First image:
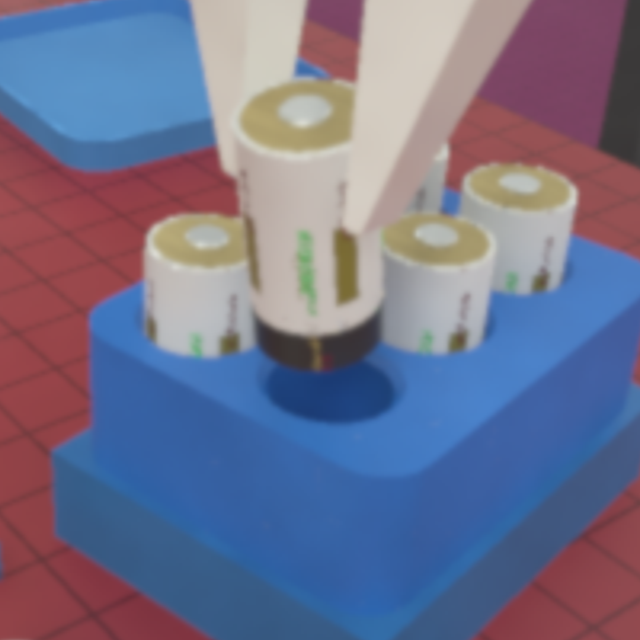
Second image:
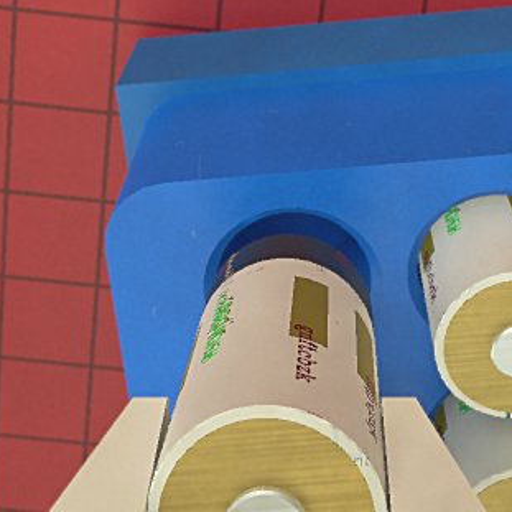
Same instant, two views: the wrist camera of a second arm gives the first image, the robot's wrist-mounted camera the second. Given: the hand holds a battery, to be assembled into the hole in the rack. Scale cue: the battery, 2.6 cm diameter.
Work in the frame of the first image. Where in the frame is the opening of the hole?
x=330, y=379

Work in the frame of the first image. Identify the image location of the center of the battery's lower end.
x=318, y=329

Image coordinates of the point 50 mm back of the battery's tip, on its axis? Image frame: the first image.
x=305, y=114

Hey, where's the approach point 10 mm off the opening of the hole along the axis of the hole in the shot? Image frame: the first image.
x=334, y=339

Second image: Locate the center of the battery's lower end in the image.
x=289, y=314

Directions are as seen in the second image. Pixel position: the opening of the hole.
x=293, y=288

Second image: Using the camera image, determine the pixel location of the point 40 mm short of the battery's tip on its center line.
x=272, y=468

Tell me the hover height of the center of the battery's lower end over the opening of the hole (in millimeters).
14.9 mm

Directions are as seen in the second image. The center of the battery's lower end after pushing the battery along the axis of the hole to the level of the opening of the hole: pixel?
x=291, y=259

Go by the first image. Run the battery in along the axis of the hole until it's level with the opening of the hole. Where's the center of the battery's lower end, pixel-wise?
x=313, y=390

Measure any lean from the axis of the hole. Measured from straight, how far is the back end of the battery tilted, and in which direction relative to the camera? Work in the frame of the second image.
11°, toward the camera

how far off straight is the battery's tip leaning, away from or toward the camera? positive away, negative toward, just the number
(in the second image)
+11°

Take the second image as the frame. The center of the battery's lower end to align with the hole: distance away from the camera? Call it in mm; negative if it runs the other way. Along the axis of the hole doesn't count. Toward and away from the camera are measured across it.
5.7

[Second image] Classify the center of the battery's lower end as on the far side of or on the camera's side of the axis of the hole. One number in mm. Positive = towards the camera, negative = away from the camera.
5.7

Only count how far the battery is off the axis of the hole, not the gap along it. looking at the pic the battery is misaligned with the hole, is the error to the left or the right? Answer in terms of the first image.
to the left

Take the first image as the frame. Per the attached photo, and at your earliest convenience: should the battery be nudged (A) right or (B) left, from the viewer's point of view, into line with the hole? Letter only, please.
A

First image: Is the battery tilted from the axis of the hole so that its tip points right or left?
right

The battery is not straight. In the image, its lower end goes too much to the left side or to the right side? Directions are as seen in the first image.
right
